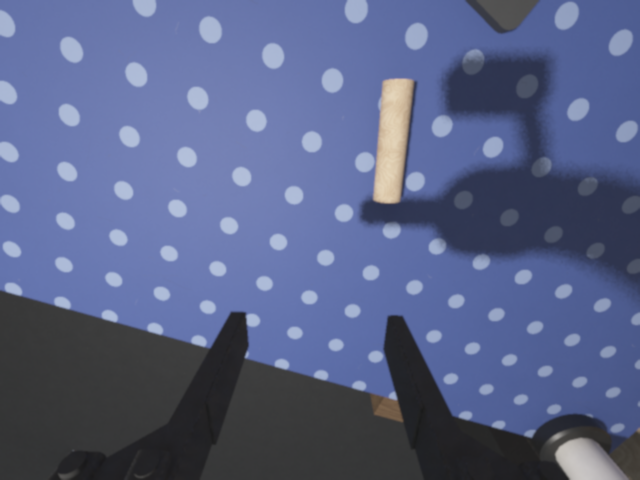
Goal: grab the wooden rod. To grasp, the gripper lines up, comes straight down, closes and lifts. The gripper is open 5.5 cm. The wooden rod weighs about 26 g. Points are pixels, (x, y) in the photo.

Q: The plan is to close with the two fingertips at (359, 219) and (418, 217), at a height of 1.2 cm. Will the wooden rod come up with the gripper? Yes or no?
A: No
